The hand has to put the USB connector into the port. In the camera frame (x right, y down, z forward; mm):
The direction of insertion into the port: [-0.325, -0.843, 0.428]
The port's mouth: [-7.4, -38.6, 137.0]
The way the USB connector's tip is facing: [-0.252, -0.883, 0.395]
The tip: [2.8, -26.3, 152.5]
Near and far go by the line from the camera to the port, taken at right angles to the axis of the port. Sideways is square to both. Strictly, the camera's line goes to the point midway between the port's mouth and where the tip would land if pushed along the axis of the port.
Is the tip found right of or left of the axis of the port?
right
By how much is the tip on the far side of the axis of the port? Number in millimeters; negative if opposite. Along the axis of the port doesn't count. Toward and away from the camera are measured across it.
+20.8
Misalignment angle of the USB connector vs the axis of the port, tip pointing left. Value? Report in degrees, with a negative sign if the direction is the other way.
-4.9
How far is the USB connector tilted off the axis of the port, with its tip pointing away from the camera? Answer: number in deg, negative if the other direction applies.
-1.6
